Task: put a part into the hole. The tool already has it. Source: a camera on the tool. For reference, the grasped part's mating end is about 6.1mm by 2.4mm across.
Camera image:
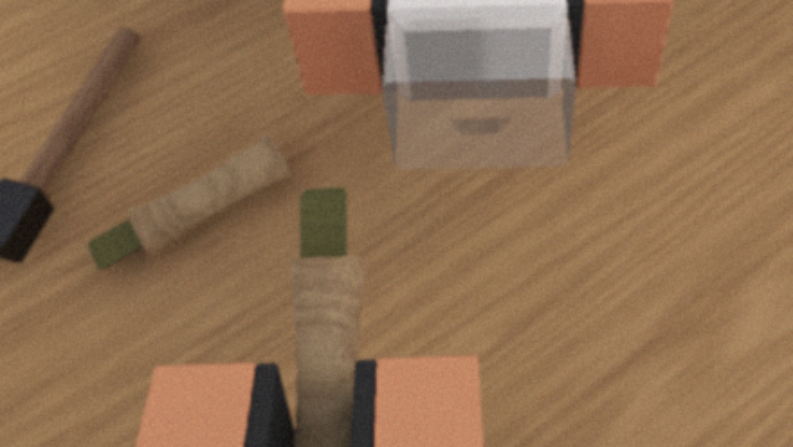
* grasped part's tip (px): x=327, y=188
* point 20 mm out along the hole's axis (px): x=484, y=289
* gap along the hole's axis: 2.9 mm
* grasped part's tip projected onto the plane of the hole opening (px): x=330, y=168
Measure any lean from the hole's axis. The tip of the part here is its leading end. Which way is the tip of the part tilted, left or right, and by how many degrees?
Left, 3.6 degrees
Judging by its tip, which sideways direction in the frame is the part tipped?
Left
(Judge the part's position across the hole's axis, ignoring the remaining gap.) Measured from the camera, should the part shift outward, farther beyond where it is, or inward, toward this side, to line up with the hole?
Inward
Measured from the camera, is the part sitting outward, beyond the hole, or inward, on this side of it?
Outward
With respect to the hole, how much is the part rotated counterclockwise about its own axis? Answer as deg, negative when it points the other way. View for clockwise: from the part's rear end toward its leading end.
+16.6
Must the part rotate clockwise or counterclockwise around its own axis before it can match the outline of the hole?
clockwise
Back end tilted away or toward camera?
away
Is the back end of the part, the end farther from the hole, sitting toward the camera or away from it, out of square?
Away from it
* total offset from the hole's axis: 20.1 mm
